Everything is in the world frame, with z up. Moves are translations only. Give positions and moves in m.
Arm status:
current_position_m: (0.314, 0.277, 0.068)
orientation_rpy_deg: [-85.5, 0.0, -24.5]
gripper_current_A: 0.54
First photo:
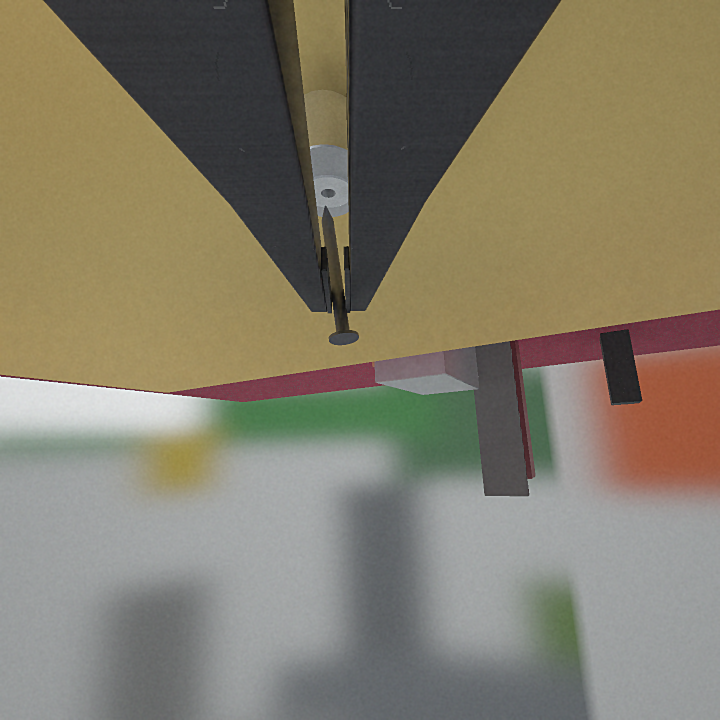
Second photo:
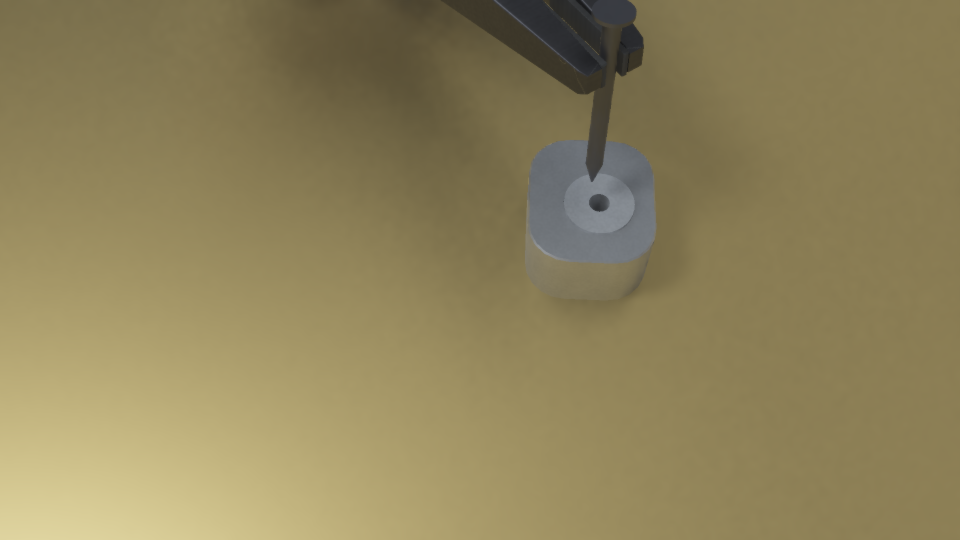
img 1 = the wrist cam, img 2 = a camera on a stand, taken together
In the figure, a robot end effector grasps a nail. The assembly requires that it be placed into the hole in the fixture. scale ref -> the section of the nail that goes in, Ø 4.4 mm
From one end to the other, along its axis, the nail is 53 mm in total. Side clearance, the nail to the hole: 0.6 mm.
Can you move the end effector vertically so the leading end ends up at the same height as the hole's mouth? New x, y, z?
(0.314, 0.277, 0.061)
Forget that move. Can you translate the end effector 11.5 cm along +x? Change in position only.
(0.115, 0.000, 0.000)
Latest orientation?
[-85.5, 0.0, -24.5]
